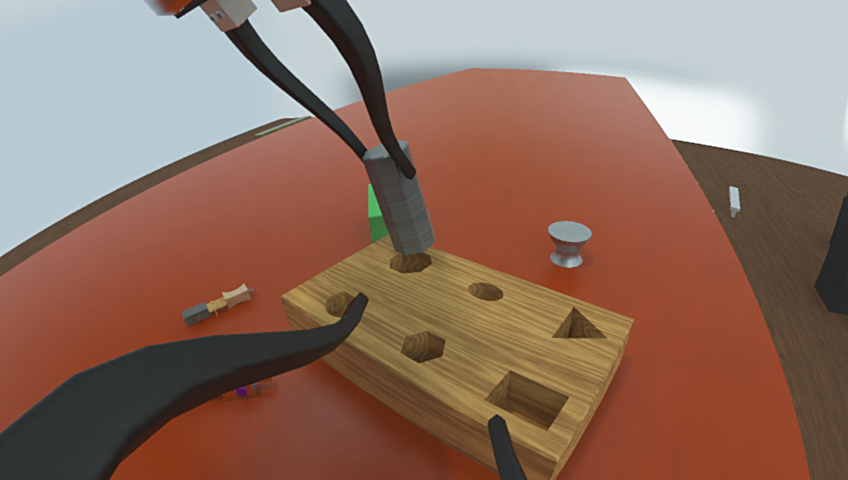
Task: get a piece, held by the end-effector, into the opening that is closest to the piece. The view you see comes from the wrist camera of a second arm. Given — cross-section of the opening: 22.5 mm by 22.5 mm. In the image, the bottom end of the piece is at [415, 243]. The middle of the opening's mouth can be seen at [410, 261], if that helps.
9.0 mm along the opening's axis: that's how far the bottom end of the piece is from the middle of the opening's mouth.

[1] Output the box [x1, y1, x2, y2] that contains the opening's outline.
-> [389, 250, 431, 273]

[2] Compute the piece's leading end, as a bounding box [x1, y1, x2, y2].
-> [396, 232, 434, 255]

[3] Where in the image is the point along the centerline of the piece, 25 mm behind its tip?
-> [402, 203]

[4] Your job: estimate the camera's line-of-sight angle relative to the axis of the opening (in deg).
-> 58°

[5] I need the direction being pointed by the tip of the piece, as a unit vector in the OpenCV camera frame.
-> [0.26, 0.82, 0.50]

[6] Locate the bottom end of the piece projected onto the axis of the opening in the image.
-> [409, 247]

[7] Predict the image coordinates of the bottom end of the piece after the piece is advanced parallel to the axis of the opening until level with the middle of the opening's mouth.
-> [416, 257]

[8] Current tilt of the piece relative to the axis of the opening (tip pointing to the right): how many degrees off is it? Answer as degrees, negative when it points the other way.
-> 12

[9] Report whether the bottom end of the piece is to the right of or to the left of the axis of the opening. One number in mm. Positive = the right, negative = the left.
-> 3.6

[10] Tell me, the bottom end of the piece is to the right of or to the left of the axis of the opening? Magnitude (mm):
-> right, 3.6 mm

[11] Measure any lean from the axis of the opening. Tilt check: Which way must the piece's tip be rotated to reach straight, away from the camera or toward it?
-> The tip must be rotated 2° toward the camera.

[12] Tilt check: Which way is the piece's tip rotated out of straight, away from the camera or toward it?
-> The tip is rotated 2° away from the camera.

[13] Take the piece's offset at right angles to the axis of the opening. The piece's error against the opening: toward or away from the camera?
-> Away

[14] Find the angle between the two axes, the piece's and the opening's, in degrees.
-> 12°
